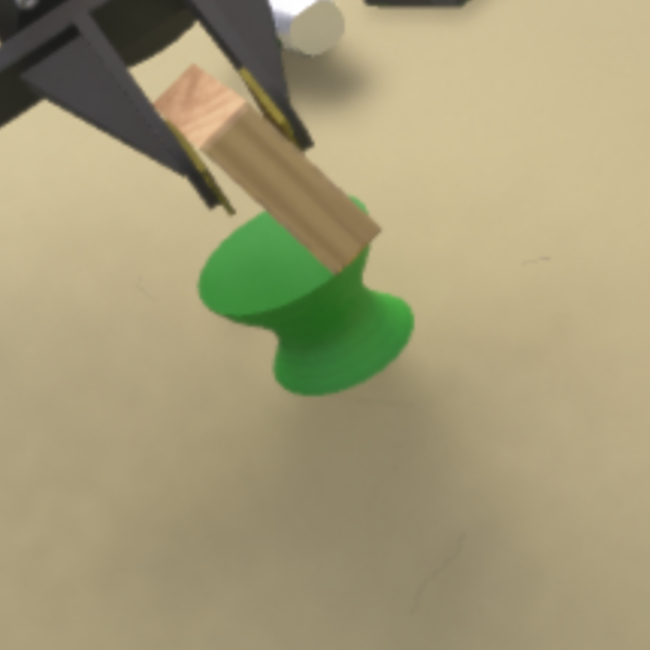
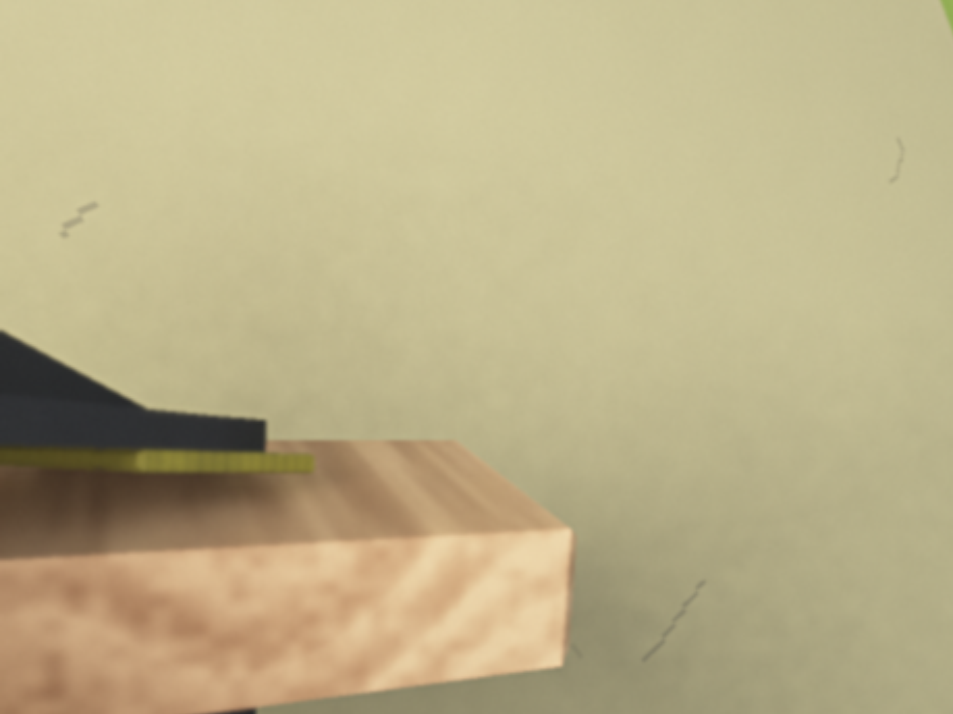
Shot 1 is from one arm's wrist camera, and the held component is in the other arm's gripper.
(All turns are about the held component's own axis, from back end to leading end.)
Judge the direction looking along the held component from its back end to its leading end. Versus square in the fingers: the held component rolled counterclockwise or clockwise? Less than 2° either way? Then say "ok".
clockwise

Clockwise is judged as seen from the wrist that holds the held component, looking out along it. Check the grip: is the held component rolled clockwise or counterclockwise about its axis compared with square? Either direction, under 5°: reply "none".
clockwise

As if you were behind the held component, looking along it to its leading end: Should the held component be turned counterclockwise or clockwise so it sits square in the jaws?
counterclockwise
